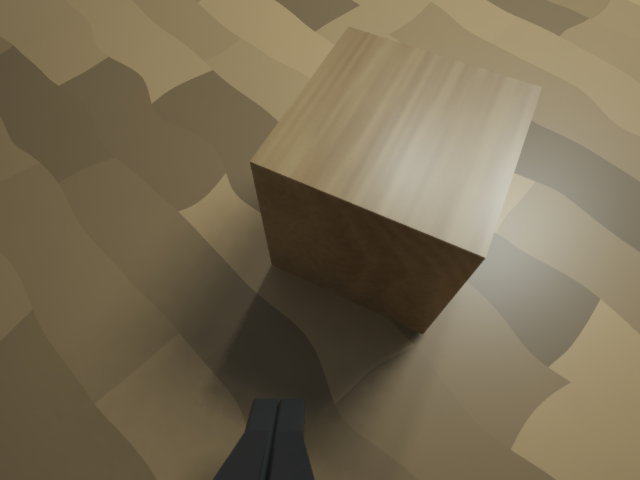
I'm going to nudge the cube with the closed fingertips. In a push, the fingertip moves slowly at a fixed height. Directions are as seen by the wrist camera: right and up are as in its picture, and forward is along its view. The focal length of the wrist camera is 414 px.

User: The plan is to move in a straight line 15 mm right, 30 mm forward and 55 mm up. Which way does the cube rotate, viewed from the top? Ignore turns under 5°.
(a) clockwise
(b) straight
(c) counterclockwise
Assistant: a
